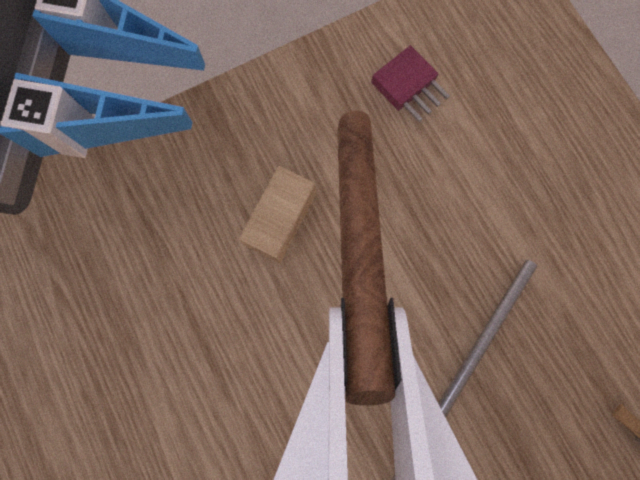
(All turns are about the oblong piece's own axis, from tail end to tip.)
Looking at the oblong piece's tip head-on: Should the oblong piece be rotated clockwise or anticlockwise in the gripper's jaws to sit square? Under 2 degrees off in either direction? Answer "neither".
clockwise

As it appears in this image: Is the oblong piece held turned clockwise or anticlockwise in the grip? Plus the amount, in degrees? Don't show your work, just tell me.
5 degrees clockwise

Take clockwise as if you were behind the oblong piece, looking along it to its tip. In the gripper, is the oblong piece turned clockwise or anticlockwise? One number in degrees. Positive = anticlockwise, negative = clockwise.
-5
